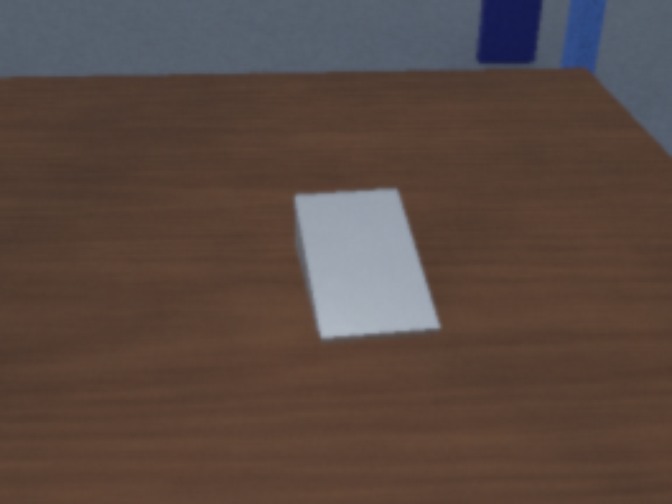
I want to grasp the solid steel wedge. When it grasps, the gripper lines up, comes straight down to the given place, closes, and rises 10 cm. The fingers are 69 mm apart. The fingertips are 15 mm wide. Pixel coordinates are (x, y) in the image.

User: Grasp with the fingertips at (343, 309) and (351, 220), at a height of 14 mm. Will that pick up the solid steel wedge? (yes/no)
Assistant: no
